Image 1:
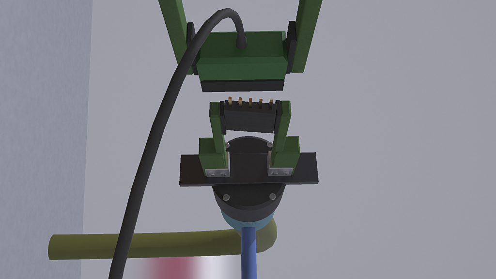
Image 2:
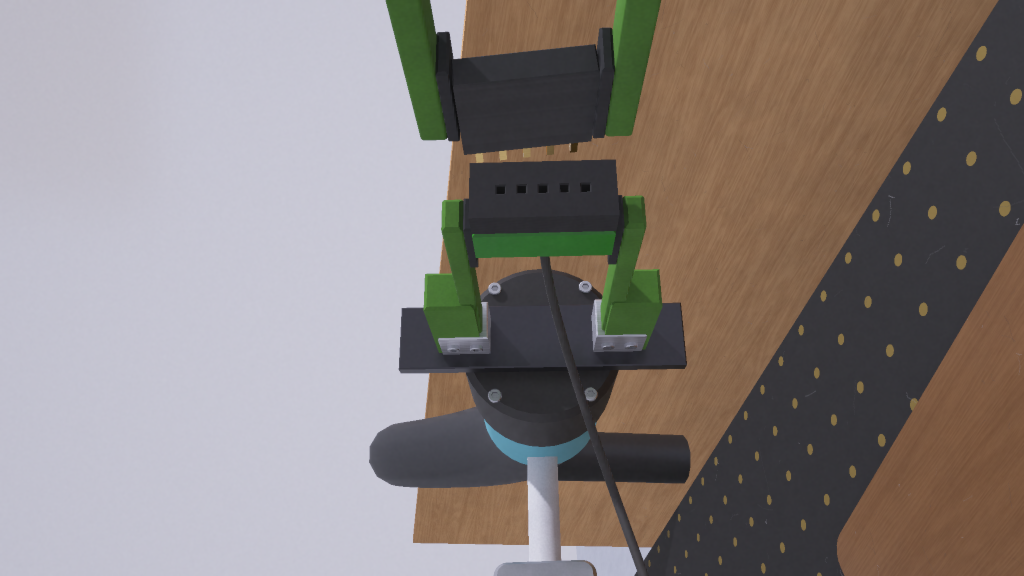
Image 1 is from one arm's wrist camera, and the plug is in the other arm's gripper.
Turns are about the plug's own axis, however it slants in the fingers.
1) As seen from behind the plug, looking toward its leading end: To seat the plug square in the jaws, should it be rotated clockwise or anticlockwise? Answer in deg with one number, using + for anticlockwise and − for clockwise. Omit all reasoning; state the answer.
-6
